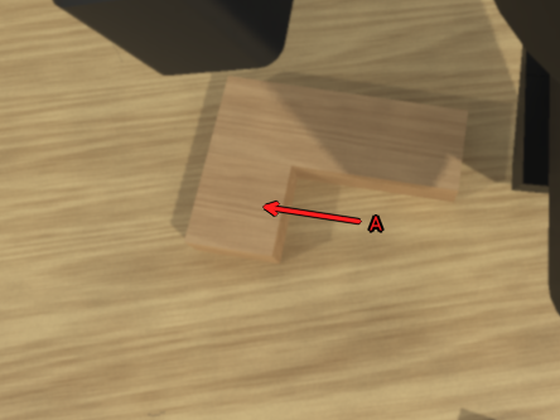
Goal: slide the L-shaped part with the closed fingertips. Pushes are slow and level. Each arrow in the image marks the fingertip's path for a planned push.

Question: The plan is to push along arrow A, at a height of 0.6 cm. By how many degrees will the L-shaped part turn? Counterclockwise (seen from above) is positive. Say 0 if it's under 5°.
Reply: -15

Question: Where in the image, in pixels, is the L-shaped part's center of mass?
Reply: (316, 157)

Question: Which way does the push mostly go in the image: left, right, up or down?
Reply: left

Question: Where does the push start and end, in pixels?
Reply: From (358, 221) to (266, 207)
